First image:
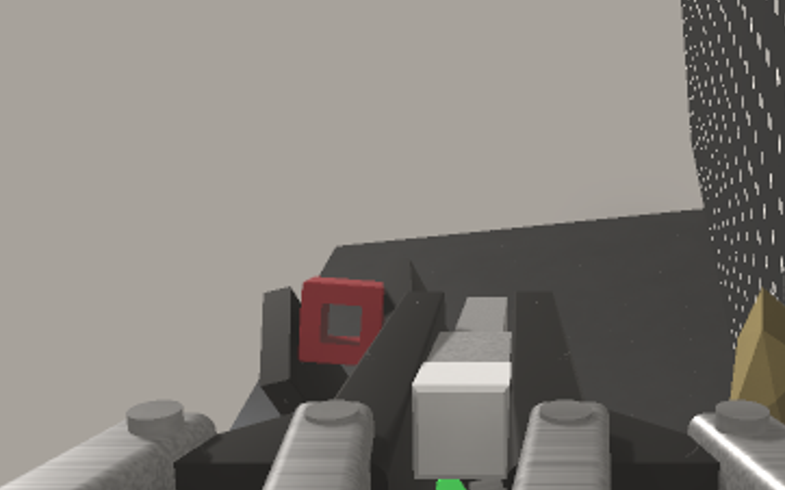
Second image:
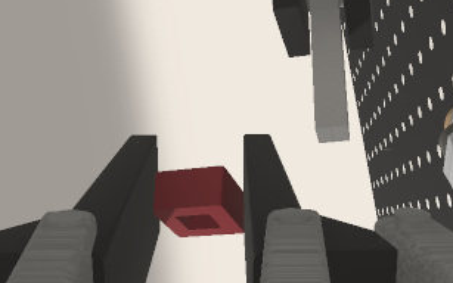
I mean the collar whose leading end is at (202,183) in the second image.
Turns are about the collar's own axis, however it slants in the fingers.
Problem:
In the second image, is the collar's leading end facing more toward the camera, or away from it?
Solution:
Away
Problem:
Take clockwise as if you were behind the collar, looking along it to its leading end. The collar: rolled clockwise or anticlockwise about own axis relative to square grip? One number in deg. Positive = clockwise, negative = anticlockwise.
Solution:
-19
